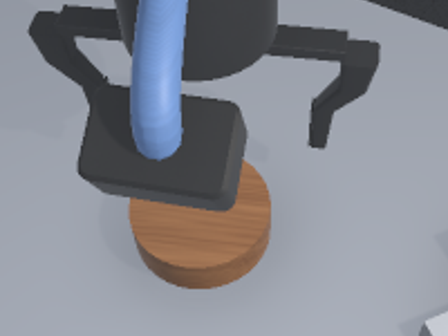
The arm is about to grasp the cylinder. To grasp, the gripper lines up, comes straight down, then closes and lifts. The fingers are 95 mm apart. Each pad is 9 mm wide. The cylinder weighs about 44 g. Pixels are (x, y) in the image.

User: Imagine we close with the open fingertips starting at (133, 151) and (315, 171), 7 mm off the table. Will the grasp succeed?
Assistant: No.
